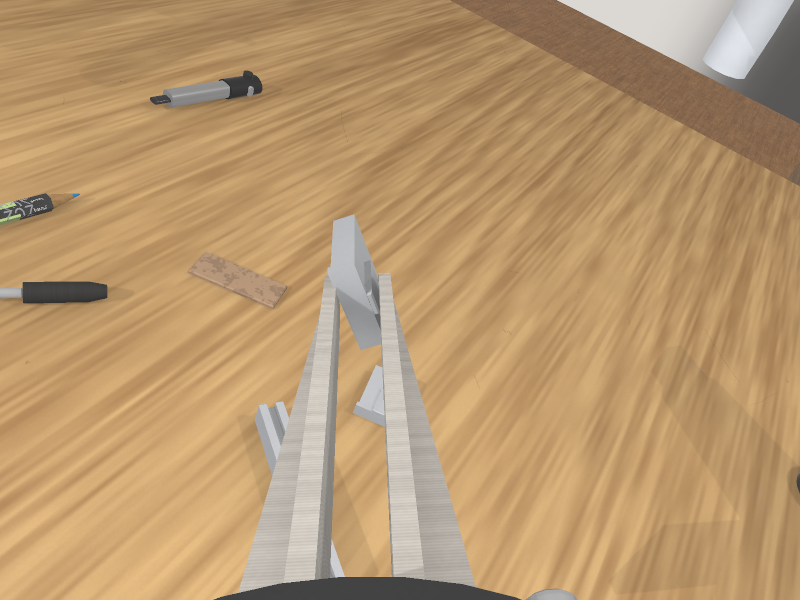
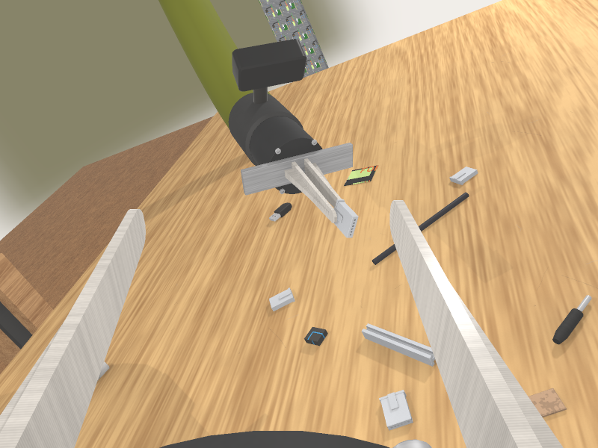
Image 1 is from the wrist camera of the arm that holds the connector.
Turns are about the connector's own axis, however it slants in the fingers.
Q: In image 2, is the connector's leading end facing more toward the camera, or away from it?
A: toward
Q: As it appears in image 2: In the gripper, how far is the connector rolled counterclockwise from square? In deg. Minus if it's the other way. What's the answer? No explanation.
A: -17
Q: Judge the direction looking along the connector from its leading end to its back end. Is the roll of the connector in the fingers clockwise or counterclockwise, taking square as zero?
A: clockwise
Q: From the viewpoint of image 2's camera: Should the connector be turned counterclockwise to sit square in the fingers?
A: yes
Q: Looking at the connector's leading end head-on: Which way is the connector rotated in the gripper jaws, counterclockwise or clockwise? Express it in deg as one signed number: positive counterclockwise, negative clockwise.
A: -17
